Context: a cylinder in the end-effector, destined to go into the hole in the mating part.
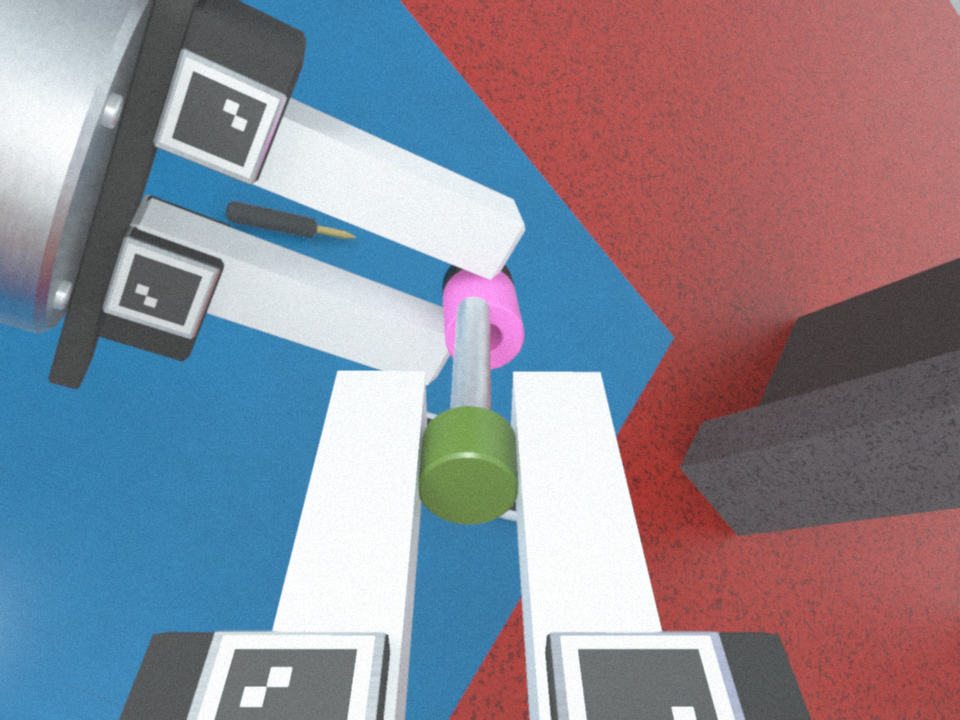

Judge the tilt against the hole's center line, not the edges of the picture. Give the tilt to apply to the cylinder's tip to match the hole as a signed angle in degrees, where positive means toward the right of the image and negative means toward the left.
-5°
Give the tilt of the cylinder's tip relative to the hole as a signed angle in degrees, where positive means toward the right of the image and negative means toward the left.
+5°
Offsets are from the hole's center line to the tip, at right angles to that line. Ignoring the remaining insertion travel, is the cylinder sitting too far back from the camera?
No.
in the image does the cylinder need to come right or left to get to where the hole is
right
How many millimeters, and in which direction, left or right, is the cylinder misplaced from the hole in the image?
1.4 mm, left
